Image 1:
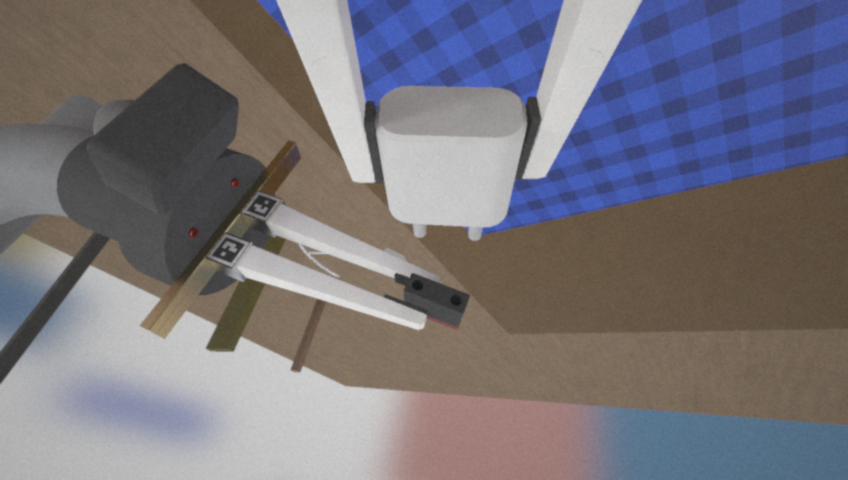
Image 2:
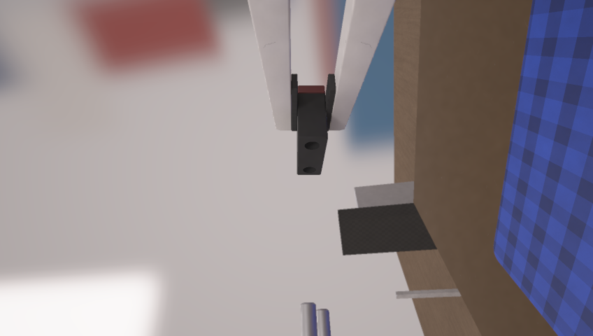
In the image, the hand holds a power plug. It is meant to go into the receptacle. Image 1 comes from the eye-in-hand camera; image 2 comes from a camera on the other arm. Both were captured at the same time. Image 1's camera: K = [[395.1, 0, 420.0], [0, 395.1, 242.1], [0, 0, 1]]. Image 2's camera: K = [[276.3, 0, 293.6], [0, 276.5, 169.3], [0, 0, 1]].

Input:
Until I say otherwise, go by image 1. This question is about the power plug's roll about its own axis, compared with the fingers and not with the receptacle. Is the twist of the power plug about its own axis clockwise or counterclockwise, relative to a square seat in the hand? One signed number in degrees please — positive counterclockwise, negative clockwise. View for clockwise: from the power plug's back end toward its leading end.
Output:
-6

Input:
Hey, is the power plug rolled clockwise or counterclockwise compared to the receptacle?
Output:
counterclockwise

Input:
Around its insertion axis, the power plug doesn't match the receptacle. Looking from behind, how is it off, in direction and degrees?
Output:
Counter-clockwise by 17°

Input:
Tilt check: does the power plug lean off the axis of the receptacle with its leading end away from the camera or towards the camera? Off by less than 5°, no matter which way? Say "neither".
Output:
neither

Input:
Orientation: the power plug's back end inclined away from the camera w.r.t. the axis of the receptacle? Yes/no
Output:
yes

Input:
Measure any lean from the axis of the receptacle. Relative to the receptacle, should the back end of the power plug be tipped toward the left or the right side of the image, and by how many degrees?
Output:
Toward the right side, 5 degrees

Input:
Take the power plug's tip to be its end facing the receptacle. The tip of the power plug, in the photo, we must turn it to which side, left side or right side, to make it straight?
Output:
left
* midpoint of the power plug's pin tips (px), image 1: [447, 234]
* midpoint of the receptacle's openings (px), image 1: [436, 292]
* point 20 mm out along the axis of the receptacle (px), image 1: [440, 273]
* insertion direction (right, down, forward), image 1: [-0.03, 0.50, 0.86]
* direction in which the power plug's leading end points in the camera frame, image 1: [0.04, 0.55, 0.84]
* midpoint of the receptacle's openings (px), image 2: [310, 158]
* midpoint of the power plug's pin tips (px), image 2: [315, 306]
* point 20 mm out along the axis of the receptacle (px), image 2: [312, 208]
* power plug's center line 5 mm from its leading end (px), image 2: [316, 325]
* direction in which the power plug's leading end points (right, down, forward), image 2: [-0.02, -0.85, 0.53]
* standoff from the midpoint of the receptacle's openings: 51.1 mm
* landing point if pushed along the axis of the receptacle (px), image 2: [311, 159]
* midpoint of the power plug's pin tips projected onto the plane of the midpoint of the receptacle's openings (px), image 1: [437, 292]

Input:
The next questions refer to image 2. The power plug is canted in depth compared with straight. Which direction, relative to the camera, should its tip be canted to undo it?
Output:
Toward the camera

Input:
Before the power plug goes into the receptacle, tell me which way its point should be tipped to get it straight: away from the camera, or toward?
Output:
Toward
